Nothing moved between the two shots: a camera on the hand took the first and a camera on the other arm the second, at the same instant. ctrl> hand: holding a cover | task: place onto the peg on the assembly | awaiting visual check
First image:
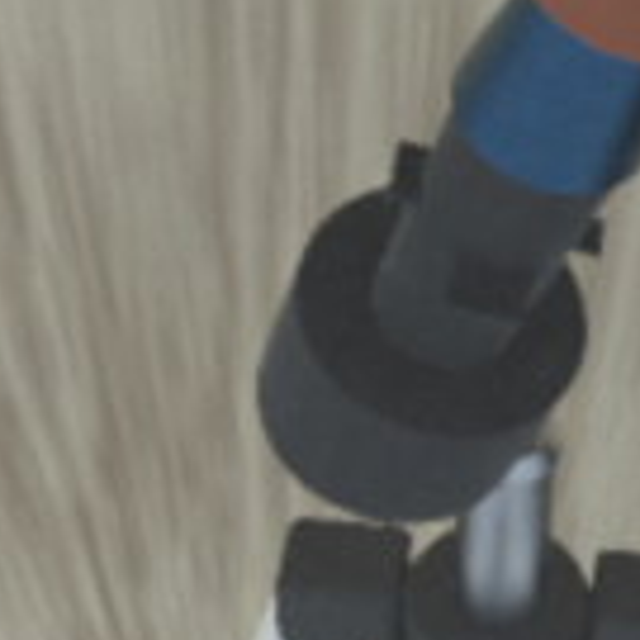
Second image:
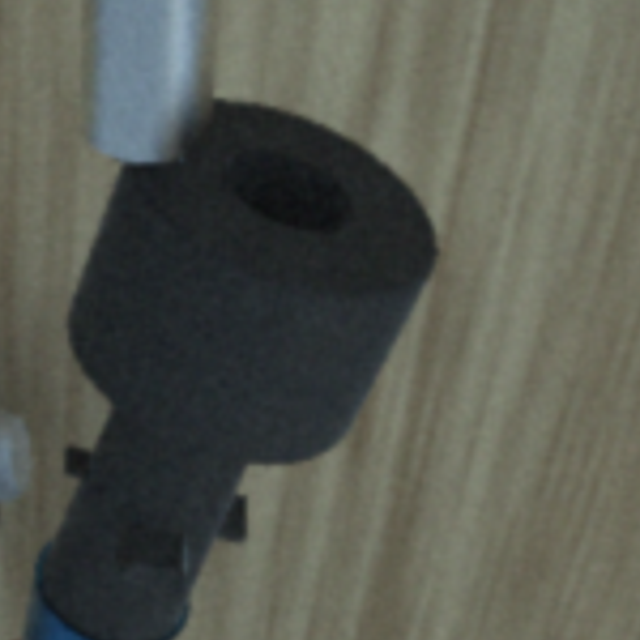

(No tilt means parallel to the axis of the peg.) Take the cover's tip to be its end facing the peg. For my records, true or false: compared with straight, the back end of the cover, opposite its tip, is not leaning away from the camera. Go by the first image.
True
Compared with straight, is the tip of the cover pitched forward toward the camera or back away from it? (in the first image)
The tip is pitched back away from the camera.
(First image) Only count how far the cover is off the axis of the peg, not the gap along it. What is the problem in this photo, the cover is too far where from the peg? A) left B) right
A
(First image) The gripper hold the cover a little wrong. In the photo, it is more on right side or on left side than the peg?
Left side
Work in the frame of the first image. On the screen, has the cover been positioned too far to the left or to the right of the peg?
It has been positioned too far to the left.
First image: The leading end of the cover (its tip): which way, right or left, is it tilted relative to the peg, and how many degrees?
Left, 14°
